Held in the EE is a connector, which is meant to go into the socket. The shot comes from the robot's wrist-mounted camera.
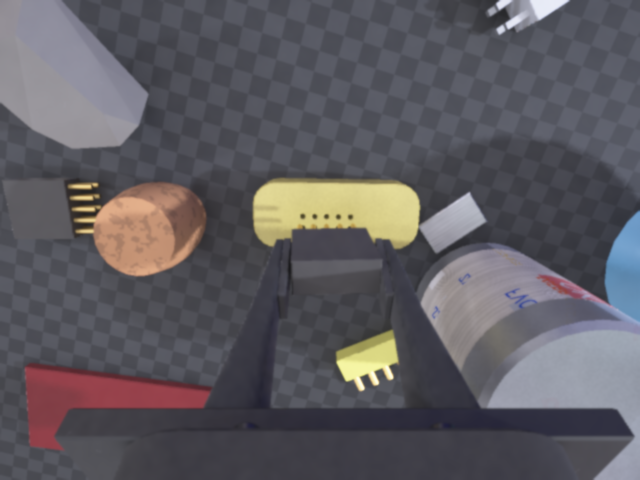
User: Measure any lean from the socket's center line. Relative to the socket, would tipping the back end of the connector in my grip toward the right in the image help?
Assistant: No
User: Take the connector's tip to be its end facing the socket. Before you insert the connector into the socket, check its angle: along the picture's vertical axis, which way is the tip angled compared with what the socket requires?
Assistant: Up
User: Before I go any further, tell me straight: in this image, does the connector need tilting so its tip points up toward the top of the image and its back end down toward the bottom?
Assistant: No
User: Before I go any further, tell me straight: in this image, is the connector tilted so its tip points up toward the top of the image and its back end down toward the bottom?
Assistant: Yes
